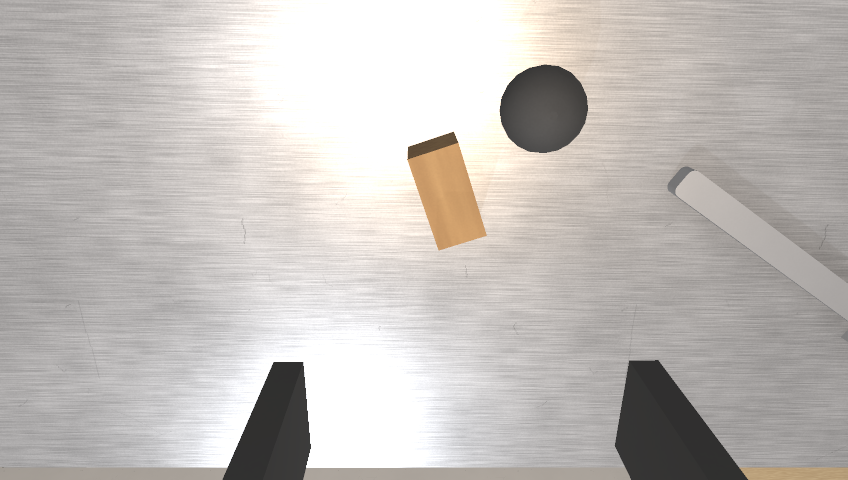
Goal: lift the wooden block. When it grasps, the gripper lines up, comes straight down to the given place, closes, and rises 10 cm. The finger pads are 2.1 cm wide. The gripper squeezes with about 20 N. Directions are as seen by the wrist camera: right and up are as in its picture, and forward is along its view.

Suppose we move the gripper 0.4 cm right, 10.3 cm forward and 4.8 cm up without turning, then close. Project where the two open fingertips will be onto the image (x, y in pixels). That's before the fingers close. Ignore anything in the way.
(374, 201) and (532, 201)

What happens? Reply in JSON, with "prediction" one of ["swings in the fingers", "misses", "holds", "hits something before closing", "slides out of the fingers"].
{"prediction": "misses"}

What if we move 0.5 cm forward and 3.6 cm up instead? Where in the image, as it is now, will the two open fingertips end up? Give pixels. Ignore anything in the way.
(314, 223) and (610, 223)

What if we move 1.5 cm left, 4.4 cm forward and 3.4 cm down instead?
(289, 473) and (508, 471)
